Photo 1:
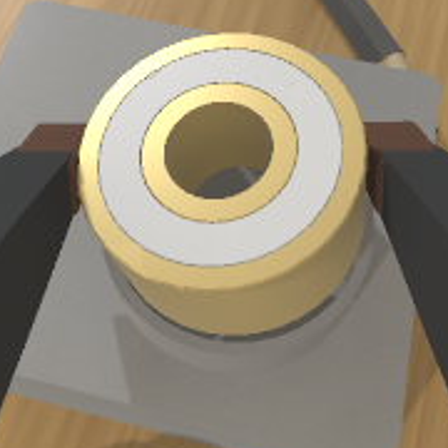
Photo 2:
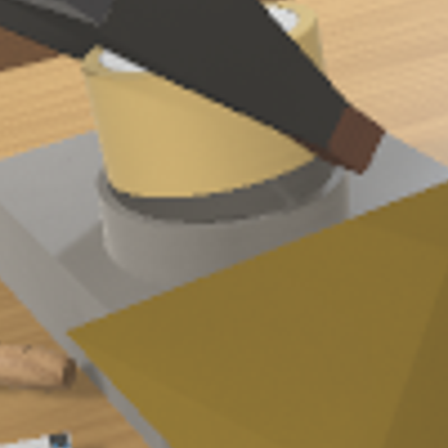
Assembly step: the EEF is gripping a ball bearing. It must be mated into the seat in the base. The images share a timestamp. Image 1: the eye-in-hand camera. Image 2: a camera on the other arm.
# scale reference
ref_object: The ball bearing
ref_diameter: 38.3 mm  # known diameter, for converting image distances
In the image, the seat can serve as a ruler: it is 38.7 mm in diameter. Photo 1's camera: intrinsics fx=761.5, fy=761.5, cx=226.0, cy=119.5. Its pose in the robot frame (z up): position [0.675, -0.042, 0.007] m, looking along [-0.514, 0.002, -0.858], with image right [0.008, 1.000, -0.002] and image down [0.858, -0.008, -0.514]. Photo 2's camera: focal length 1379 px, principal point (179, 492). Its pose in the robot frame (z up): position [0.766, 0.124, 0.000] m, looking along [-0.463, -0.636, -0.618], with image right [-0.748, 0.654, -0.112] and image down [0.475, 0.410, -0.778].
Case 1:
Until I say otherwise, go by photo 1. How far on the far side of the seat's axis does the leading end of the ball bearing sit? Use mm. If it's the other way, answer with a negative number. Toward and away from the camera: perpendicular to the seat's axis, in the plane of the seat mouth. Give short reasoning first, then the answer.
Photo 1: leading end at (237, 208), seat at (237, 216)
Photo 2: leading end at (219, 152), seat at (221, 168)
Let g be the gap along the axis, d the offset away from photo 1's camera, and s the offset to the right in photo 1
s ≈ 0.0 mm
In photo 1 it looks 1.2 mm out along the axis: 0.4 g + 0.92 d = 1.2
In photo 2 it looks 2.6 mm out along the axis: 0.9 g + 0.26 d - 0.34 s = 2.6
Solving: g = 2.9 mm, d = 0.1 mm
So: 0.1

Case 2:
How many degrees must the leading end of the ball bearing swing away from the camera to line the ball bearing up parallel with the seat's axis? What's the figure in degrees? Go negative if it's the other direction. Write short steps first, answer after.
Leading end at (237, 208)
10 mm back along its center line: (227, 179)
If it were straight, that would be at (238, 179)
The difference has a component of 0.1 px farther from the camera
At about 6.4 px/mm, that's 0.1 / 6.4 = 0.0 mm
Its top leans asin(0.0 / 10) = 0° that way
So: 0
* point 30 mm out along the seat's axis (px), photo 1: (239, 116)
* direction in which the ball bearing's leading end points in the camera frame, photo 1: [0.15, 0.51, 0.85]
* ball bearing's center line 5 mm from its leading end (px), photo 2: (214, 122)
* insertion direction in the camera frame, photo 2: [0.11, 0.78, 0.62]
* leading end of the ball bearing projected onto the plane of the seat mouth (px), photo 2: (221, 168)
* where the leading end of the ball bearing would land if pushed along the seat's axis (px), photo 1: (237, 216)
